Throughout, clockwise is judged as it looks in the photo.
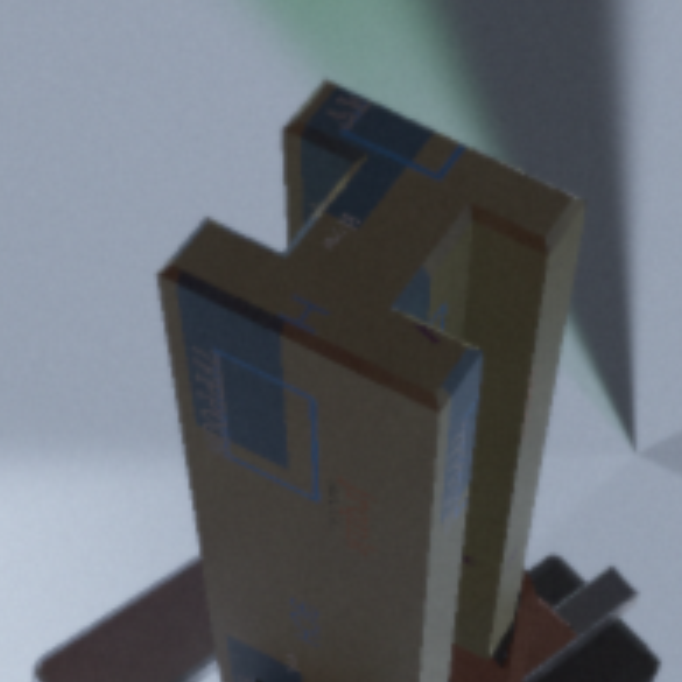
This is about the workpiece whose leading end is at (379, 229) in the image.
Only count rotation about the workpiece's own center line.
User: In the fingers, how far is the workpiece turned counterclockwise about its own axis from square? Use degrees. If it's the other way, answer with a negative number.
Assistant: 21
